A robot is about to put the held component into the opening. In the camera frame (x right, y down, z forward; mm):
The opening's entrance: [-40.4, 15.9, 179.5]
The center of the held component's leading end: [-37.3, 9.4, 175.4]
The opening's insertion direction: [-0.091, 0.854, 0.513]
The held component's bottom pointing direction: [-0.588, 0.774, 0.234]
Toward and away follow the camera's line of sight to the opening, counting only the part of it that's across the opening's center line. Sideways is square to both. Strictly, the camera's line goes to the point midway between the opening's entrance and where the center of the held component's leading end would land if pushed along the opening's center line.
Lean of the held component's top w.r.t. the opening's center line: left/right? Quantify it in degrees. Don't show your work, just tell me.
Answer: right, 32.9°
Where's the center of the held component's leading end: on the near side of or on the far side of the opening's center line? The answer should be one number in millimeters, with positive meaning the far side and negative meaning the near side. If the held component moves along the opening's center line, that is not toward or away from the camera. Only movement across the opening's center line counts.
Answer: -0.7
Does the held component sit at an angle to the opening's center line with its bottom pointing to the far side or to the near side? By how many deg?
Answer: near side, 6.3°
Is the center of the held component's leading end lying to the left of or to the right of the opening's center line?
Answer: right
